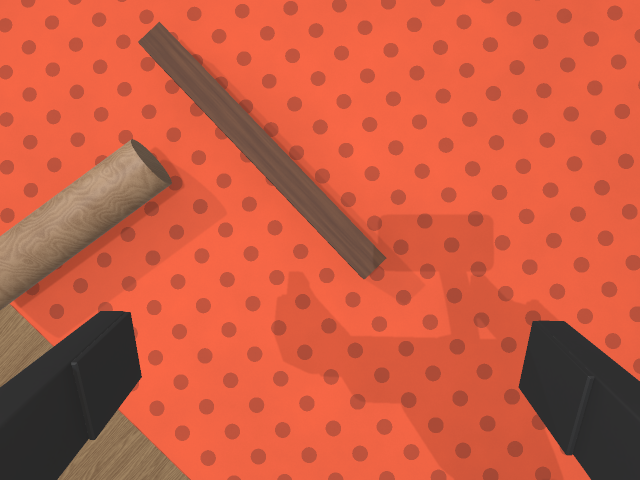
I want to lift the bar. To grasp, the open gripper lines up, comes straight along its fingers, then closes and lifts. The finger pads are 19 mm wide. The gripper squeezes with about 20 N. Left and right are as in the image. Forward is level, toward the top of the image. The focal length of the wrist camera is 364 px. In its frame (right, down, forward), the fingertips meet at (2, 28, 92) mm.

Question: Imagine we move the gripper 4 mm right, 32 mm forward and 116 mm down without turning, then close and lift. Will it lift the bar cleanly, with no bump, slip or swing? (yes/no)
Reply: no

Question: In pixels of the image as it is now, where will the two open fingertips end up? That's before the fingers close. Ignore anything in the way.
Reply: (251, 239) and (422, 242)

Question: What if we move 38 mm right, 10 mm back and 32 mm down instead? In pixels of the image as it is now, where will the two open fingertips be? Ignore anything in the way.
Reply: (295, 351) and (589, 358)

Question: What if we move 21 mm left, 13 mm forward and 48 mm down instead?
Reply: (150, 279) and (402, 284)

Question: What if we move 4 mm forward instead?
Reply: (137, 328) and (524, 337)
